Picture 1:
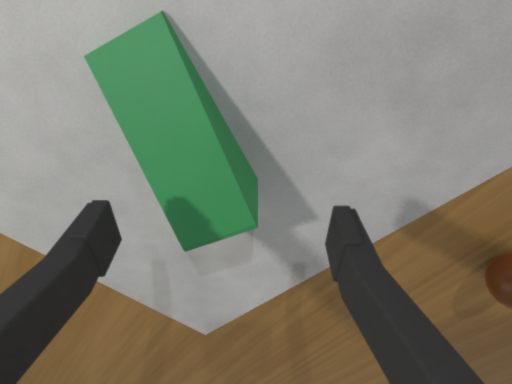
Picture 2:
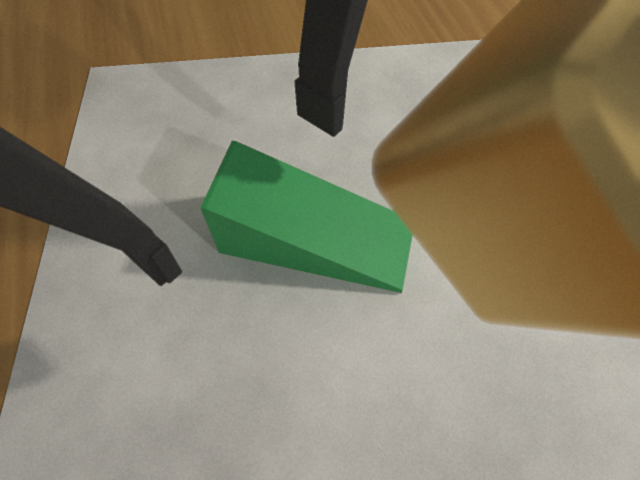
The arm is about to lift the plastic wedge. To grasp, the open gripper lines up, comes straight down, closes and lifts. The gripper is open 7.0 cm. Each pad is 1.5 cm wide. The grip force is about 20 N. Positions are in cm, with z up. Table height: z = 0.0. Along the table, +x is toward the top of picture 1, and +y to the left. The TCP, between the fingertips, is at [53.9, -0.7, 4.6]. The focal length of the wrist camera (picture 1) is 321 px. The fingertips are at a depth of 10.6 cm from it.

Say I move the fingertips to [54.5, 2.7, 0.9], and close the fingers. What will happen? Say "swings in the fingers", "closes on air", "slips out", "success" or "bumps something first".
bumps something first

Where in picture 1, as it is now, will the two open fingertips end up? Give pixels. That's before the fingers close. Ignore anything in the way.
[60, 147] and [231, 151]

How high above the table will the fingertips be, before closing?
0.9 cm
